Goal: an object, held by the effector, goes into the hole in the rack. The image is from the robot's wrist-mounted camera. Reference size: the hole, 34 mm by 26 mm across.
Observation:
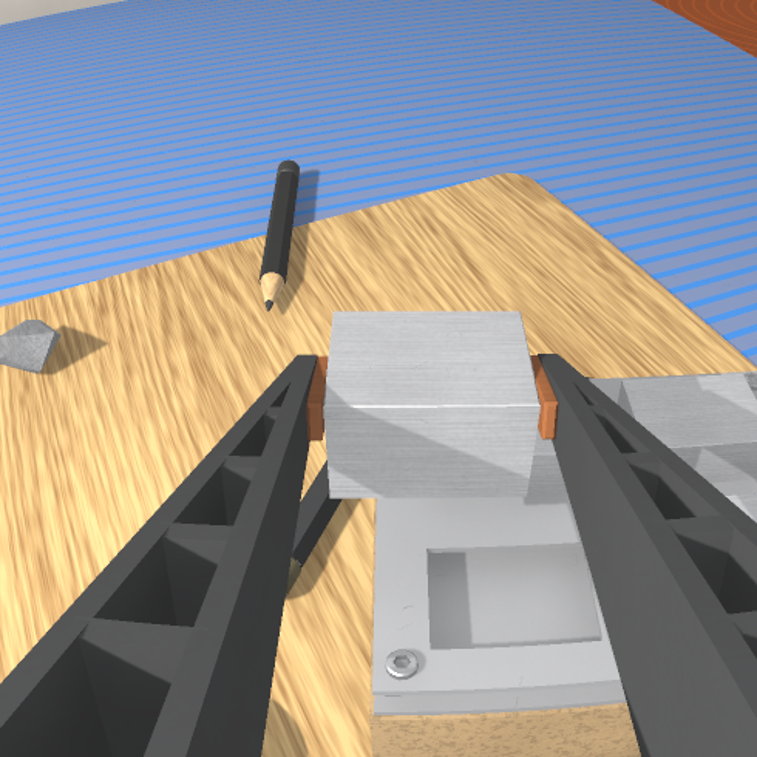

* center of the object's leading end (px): (426, 447)
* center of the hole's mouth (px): (511, 594)
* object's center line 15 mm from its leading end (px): (428, 383)
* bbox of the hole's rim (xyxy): [426, 542, 603, 649]
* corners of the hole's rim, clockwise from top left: (426, 548), (582, 542), (603, 640), (430, 649)
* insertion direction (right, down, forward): [0.02, 0.86, 0.51]
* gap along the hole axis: 36.3 mm
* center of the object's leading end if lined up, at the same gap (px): (528, 472)
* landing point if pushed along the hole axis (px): (425, 570)
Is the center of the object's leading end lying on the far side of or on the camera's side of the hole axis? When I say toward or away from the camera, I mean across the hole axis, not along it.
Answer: far side
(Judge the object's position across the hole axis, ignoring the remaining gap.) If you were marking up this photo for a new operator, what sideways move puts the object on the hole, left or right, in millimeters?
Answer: Right, 18.2 mm
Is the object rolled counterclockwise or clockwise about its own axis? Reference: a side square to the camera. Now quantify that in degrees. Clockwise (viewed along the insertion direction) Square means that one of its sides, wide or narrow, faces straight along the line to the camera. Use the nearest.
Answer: 3° counterclockwise
